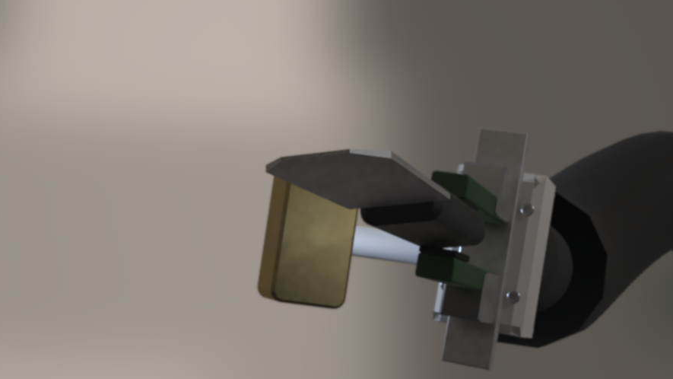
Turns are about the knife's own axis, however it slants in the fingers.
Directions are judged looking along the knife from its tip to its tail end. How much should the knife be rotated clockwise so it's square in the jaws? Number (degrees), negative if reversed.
14
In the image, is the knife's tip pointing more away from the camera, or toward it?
Toward
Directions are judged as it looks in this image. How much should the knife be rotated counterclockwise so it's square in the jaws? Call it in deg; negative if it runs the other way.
-14
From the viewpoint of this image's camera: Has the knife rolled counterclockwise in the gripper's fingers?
Yes
